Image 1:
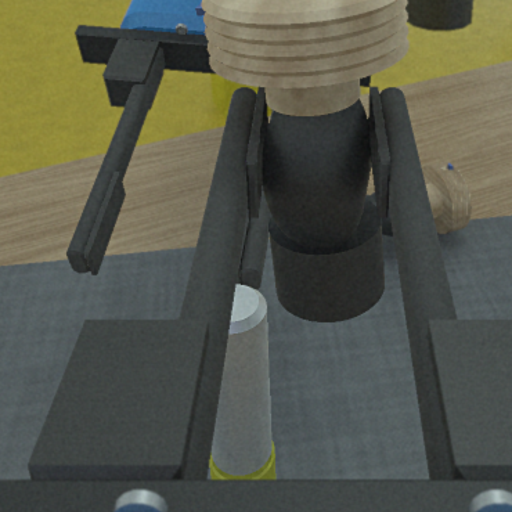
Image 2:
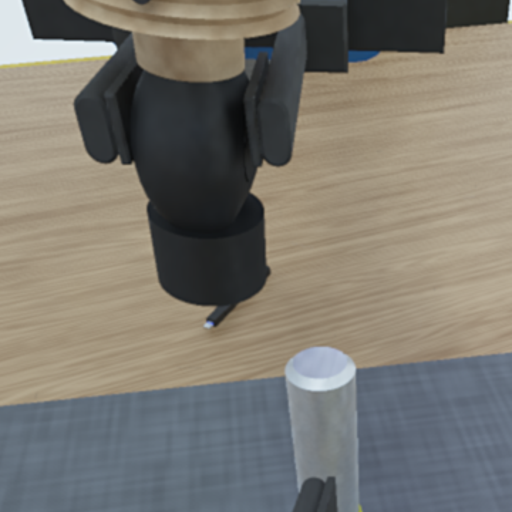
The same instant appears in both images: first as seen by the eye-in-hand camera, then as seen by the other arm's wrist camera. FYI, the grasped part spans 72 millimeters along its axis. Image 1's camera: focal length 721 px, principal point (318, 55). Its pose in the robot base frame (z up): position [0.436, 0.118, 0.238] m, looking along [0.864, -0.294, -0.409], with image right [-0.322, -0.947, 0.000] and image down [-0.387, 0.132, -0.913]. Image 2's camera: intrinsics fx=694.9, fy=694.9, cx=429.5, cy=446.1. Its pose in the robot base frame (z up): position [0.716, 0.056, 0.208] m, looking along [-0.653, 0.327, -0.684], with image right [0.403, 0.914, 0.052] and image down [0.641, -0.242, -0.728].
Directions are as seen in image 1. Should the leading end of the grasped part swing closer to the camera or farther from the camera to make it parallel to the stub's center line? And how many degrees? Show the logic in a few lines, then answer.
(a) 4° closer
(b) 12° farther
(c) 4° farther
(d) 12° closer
Leading end at (330, 285)
50 mm back along its center line: (312, 87)
If it were straight, that would be at (332, 93)
The difference has a component of 8.2 px farther from the camera
At about 2.23 px/mm, that's 8.2 / 2.23 = 3.7 mm
Its upper end leans asin(3.7 / 50) = 4° that way, so its leading end points closer to the camera
Answer: c
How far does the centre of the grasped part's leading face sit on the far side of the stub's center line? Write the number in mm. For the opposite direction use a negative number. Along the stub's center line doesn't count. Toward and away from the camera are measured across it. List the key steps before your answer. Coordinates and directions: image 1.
Image 1: leading end at (330, 285), stub at (232, 302)
Image 2: leading end at (213, 276), stub at (320, 362)
Let g be the gap along the axis, d the offset away from image 1's camera, and s the offset to the right in image 1
s ≈ 23.9 mm
In image 1 it looks 1.3 mm out along the axis: 0.73 g + 0.68 d - 0.06 s = 1.3
In image 2 it looks 21.9 mm out along the axis: 0.81 g - 0.59 d = 21.9
Solving: g = 16.8 mm, d = -14.0 mm
Answer: -14.0
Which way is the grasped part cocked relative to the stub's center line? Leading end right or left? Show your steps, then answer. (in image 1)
Leading end at (330, 285)
50 mm back along its center line: (312, 87)
If it were straight, that would be at (332, 93)
The difference has a component of 18.4 px left
At about 4.86 px/mm, that's 18.4 / 4.86 = 3.8 mm
Its upper end leans asin(3.8 / 50) = 4° that way, so its leading end points right
Answer: Right
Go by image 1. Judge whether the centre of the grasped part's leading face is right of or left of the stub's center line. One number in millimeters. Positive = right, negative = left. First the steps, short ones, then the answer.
Leading end at (330, 285), stub at (232, 302)
Gap along the axis ≈ 16.7 mm
Pushed straight on, it lands at (330, 339)
Its miss has a component of 96.1 px right
Scale that way ≈ 4.03 px/mm
Offset = 96.1 / 4.03 = 23.8 mm
Answer: 23.8
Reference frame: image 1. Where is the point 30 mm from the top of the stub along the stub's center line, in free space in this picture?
(226, 205)
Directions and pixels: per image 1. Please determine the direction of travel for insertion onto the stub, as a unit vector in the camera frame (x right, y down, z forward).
[0.00, 0.91, 0.41]
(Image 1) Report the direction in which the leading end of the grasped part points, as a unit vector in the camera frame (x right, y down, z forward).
[0.08, 0.94, 0.34]
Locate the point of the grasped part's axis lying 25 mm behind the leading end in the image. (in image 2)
(203, 176)
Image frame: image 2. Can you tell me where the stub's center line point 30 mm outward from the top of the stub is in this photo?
(312, 251)
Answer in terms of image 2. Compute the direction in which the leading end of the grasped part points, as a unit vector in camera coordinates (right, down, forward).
[-0.14, 0.68, 0.72]
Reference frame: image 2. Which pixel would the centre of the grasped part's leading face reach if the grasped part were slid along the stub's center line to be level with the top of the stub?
(223, 334)
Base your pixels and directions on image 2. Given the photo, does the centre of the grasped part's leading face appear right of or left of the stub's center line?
Left
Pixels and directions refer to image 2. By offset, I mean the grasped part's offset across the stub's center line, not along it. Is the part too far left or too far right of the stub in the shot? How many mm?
Left, 22.7 mm
